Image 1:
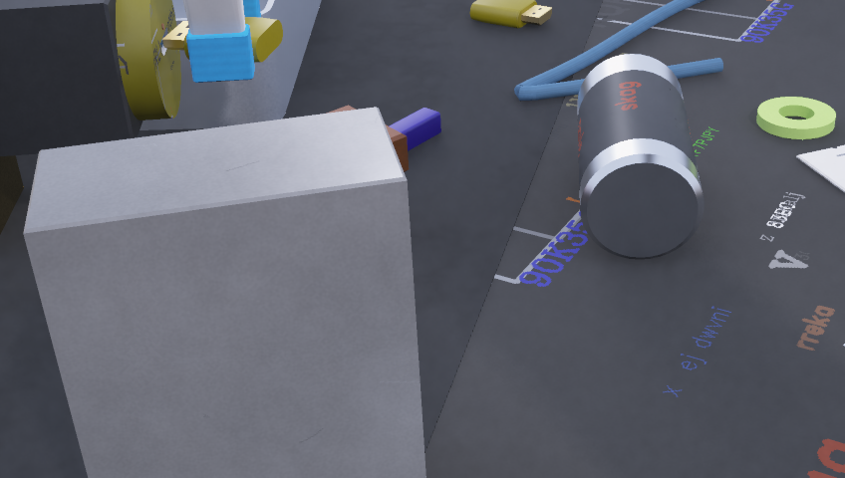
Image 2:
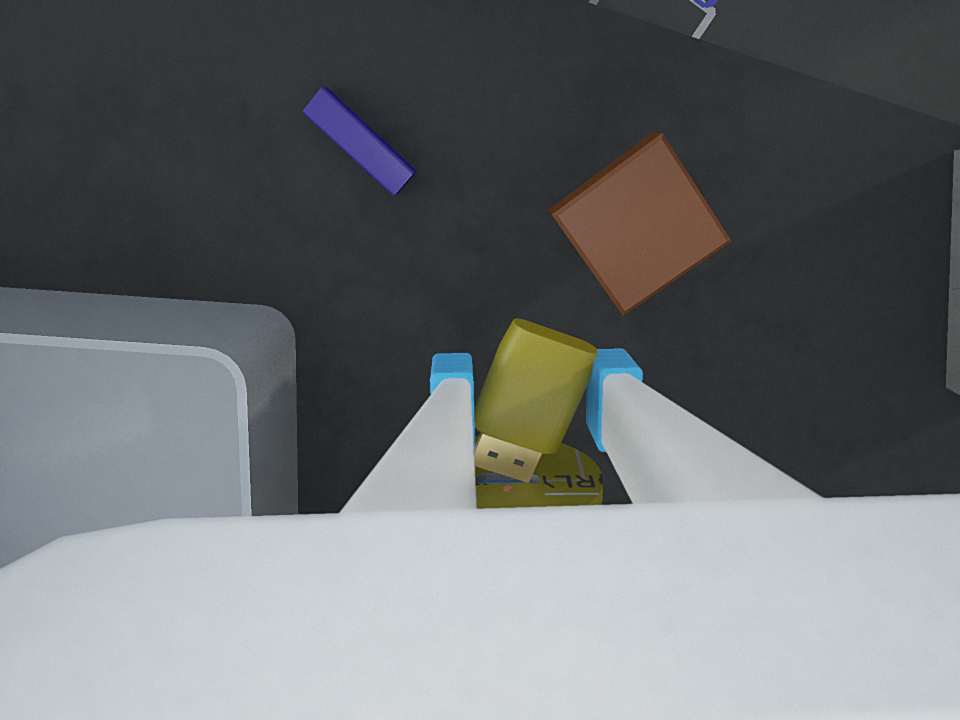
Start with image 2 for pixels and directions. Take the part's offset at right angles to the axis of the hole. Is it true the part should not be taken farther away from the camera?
No
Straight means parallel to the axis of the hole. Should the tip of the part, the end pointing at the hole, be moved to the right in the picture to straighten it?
Yes
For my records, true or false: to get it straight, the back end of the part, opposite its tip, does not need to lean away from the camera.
False
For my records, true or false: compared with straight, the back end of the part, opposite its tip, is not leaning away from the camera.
True
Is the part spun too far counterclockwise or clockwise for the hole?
Counterclockwise
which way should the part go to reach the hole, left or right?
right
